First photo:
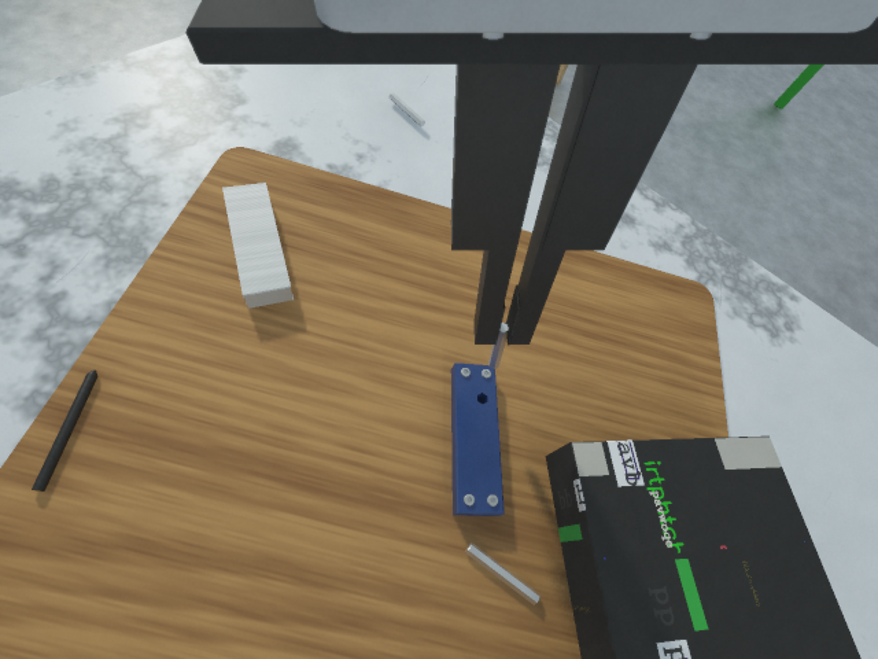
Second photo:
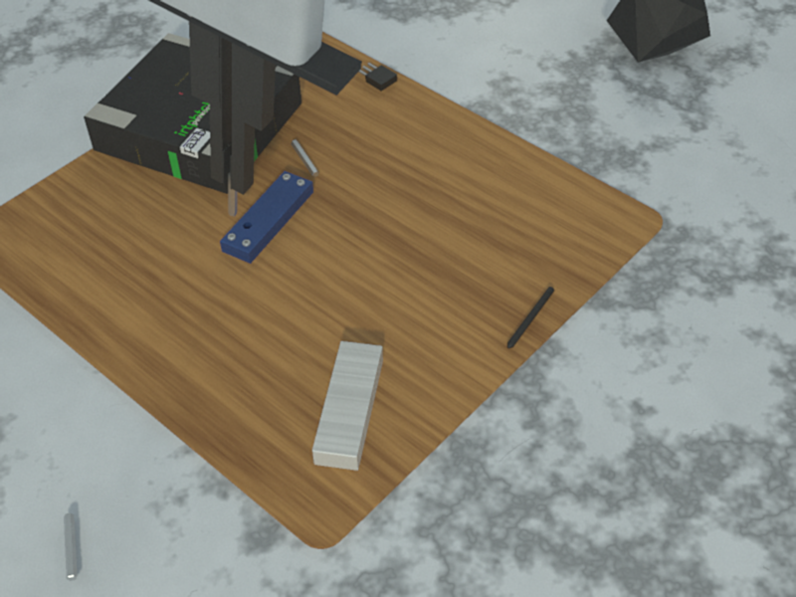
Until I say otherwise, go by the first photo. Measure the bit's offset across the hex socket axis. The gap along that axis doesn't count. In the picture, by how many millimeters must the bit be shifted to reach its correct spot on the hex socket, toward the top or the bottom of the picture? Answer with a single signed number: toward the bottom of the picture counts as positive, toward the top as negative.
+10.2 mm

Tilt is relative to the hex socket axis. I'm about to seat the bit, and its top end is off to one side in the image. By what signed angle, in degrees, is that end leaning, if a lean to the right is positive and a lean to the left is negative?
-10°

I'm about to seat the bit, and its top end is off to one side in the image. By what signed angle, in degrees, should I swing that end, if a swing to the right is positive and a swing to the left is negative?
10°
